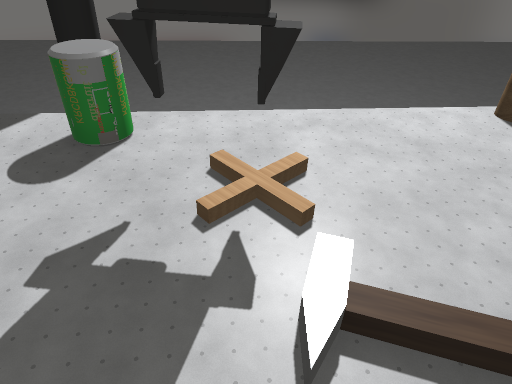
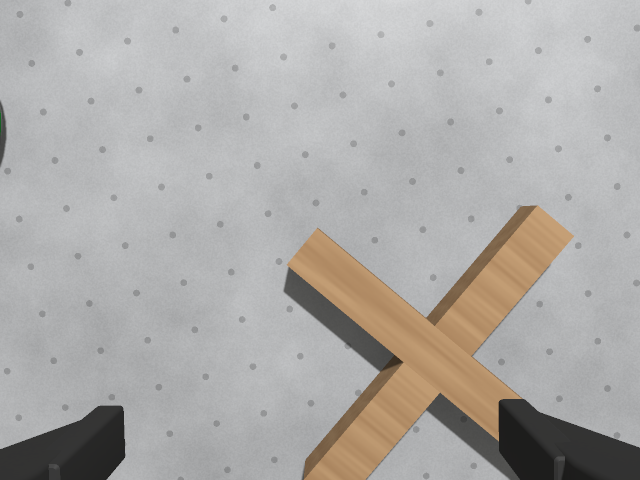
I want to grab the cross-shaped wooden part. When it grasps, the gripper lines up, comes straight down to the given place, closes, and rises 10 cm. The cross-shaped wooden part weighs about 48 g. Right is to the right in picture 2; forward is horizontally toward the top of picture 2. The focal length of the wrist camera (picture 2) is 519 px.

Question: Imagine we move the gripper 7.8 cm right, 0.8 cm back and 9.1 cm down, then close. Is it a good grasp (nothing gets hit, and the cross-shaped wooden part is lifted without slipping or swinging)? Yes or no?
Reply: No
